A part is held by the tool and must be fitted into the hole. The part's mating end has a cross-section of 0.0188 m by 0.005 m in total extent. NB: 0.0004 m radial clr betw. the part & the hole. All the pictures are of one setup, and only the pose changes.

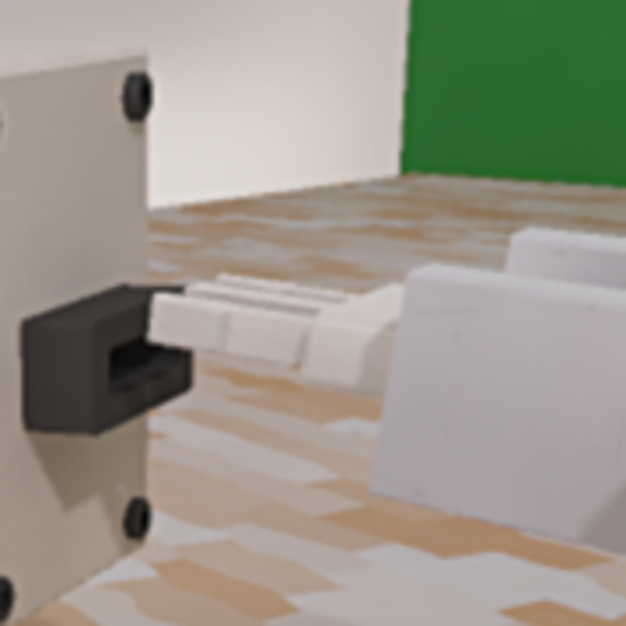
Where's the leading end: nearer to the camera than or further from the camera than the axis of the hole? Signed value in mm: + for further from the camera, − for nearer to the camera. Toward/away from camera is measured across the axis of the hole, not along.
-5.2
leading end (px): (186, 306)
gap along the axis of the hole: 7.0 mm

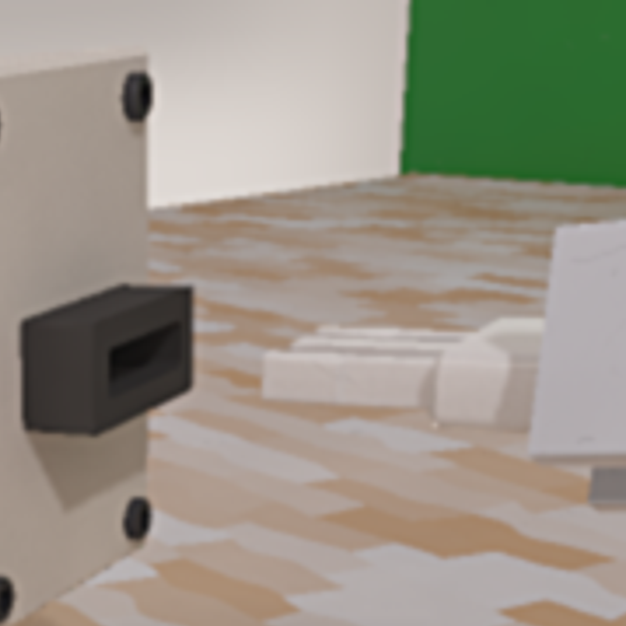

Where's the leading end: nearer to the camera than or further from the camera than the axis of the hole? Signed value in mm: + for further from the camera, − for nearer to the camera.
0.0

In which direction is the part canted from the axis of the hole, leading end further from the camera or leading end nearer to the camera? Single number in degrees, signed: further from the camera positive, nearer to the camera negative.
0
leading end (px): (293, 362)
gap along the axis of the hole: 18.2 mm

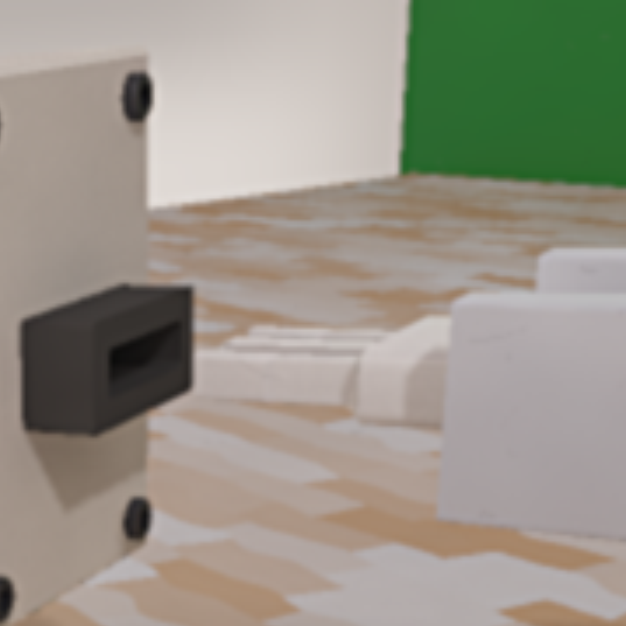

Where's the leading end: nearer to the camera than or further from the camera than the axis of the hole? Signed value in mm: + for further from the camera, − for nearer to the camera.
0.0

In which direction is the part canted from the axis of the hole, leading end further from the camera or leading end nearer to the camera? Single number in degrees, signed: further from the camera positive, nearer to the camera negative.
0
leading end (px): (225, 361)
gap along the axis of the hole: 10.0 mm

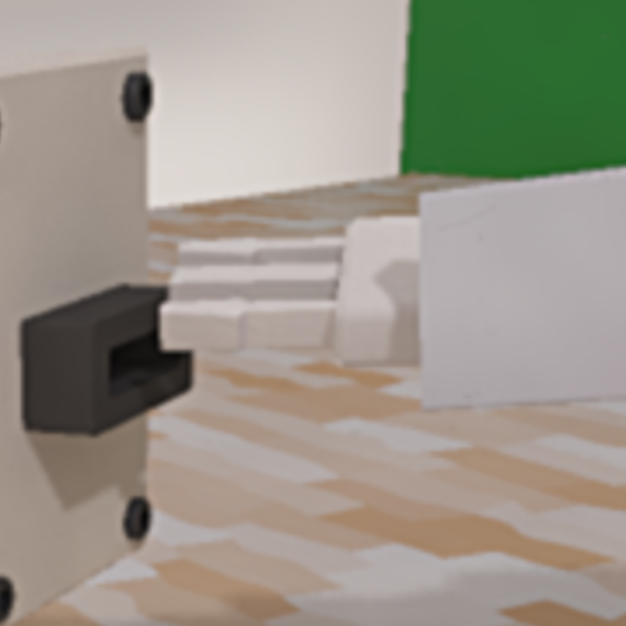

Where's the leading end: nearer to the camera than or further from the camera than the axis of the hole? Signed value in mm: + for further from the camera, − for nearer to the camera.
-1.4

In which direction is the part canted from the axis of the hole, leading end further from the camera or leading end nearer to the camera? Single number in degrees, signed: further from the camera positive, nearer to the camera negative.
-18
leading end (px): (171, 295)
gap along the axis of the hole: 3.2 mm

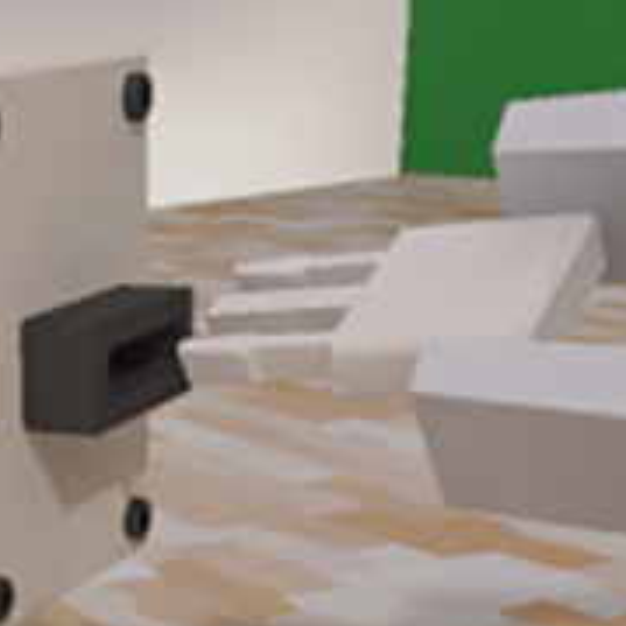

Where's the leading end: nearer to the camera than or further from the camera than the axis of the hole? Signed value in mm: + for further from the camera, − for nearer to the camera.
3.2

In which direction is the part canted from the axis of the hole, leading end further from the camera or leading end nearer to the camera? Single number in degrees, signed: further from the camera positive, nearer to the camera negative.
6
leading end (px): (215, 323)
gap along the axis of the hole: 6.9 mm

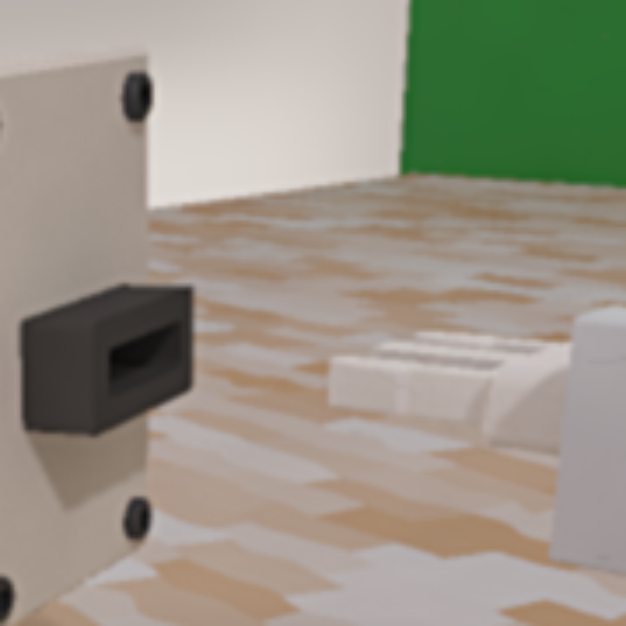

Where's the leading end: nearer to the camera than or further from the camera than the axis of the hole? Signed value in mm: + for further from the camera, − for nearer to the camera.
-6.4

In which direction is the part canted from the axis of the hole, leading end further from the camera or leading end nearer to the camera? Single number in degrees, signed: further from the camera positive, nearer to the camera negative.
14
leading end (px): (377, 368)
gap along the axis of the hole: 29.9 mm

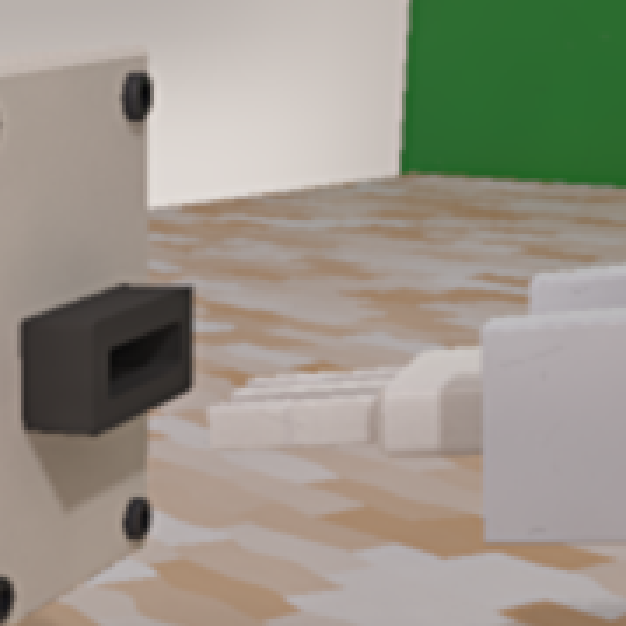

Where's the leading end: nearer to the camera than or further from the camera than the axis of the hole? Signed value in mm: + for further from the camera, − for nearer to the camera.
1.2

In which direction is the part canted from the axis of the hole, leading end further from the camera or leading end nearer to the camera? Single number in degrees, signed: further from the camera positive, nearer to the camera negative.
-6
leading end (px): (231, 414)
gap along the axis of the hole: 11.0 mm

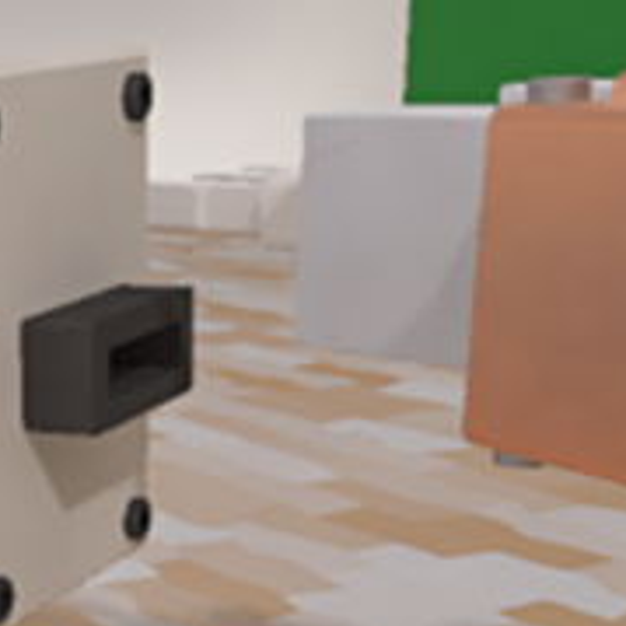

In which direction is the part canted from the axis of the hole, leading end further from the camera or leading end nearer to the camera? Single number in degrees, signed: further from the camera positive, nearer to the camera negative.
20
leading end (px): (200, 195)
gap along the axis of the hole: 4.1 mm
